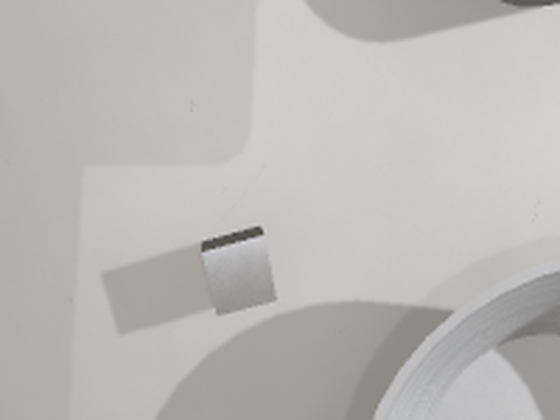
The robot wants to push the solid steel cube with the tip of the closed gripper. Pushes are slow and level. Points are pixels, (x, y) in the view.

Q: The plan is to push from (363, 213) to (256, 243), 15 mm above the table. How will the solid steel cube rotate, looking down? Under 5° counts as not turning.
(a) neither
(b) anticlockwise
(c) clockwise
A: b
